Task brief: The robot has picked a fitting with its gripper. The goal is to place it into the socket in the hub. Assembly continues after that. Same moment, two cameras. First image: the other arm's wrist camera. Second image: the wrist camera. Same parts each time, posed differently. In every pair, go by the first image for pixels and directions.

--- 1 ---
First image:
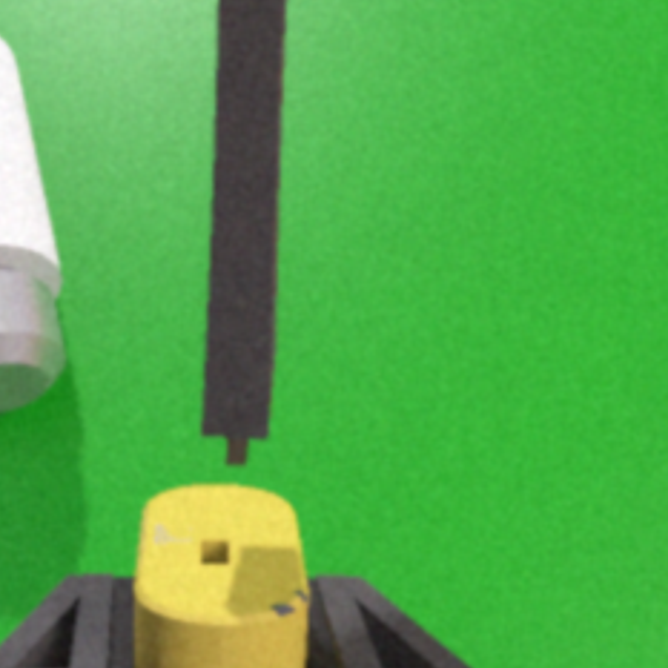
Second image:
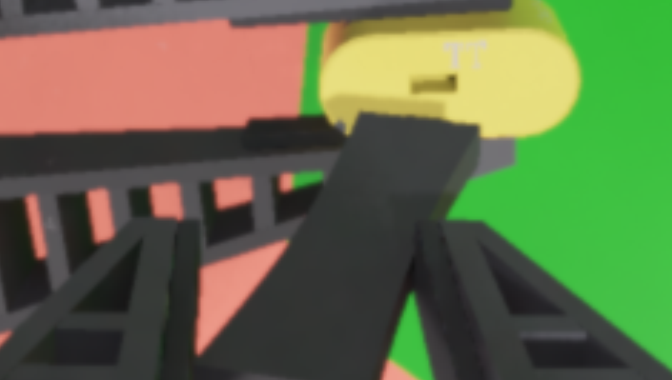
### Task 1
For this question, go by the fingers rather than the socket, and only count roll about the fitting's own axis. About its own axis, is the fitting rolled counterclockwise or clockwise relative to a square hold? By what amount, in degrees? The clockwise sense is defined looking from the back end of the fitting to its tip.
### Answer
0.2° counterclockwise
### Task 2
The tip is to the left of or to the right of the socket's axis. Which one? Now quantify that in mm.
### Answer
2 mm right
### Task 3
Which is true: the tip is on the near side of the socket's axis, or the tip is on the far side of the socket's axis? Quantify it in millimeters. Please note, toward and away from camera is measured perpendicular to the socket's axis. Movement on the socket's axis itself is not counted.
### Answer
1 mm to the near side
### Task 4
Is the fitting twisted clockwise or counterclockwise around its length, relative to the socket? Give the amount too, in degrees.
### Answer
4.4° clockwise

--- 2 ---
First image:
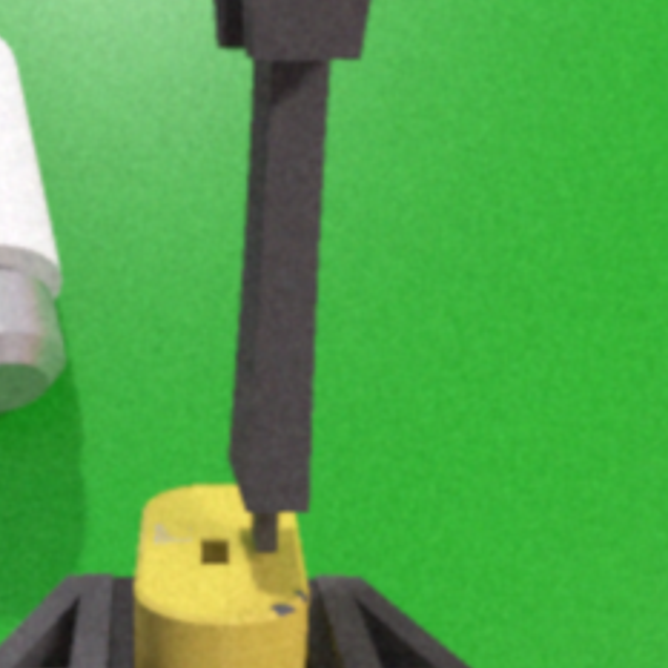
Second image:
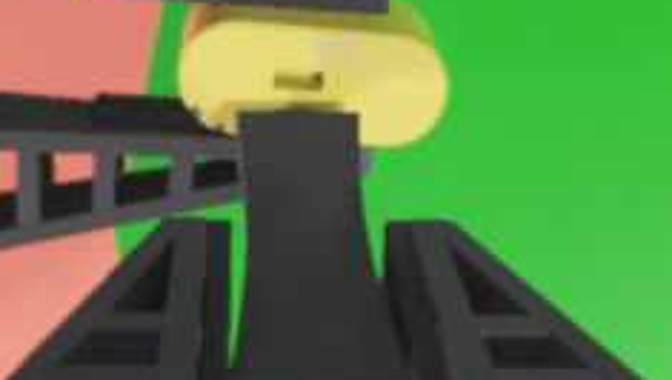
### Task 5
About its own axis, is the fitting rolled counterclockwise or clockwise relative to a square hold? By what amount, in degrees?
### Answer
0.0°
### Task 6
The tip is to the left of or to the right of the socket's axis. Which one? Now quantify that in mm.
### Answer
4 mm right
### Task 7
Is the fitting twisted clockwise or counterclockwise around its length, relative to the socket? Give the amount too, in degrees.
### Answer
4.6° counterclockwise

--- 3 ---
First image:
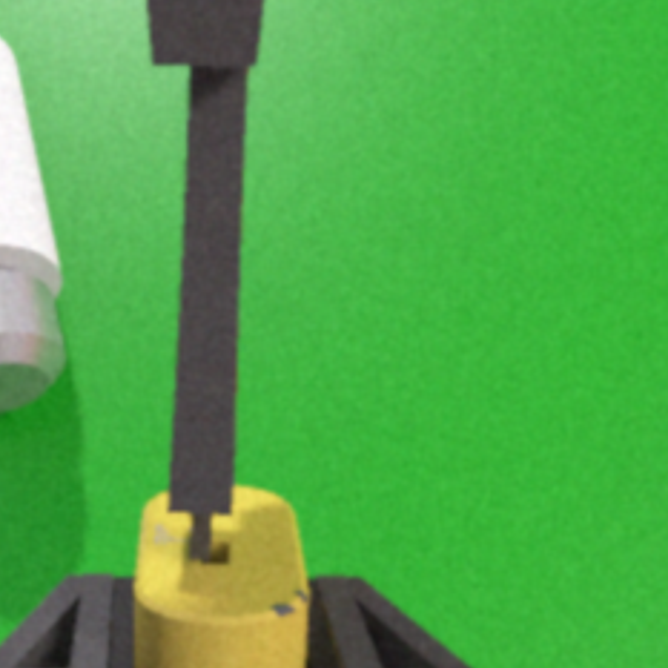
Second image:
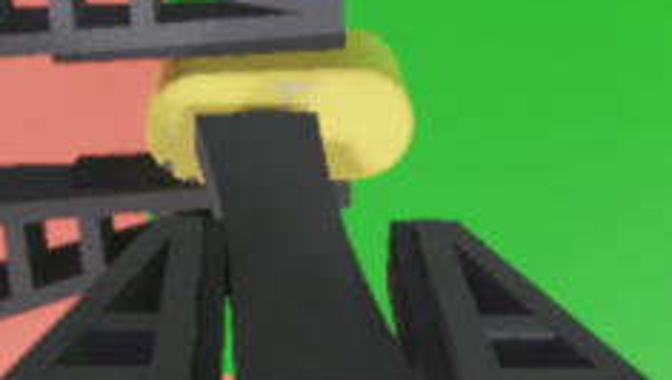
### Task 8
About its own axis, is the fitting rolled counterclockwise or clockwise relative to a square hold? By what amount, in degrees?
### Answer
0.0°
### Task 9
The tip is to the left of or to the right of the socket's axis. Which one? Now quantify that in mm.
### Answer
1 mm left
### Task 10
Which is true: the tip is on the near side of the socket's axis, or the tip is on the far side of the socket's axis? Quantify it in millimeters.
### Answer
1 mm to the near side
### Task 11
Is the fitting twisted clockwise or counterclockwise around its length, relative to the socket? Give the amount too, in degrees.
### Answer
2.4° clockwise

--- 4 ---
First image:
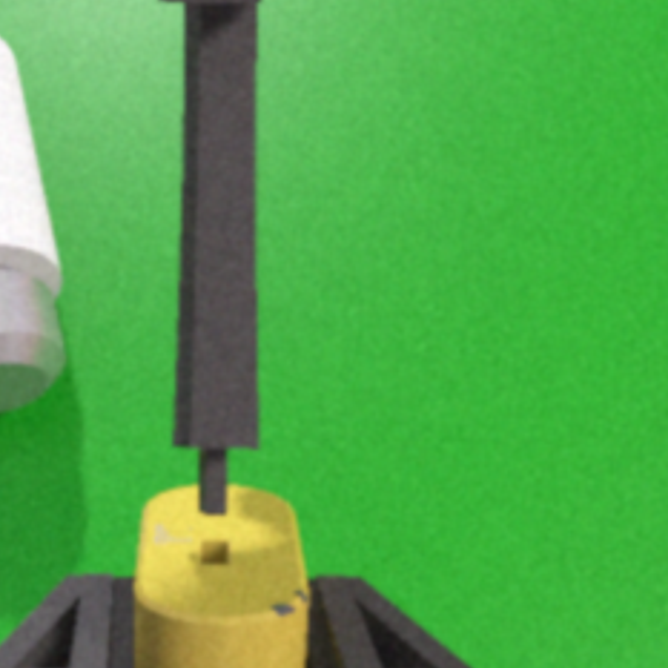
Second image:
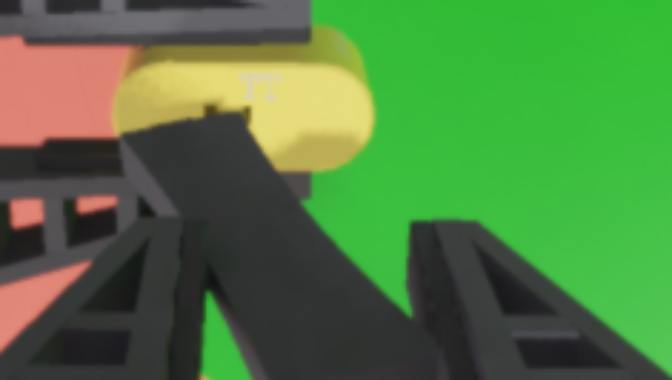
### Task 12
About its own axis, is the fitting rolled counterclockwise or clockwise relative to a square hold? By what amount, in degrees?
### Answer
6.5° counterclockwise
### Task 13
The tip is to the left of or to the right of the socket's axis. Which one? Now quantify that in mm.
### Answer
0 mm
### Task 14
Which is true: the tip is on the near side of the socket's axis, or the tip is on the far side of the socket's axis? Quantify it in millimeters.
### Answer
6 mm to the near side
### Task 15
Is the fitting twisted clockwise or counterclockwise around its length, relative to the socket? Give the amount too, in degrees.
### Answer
6.4° counterclockwise
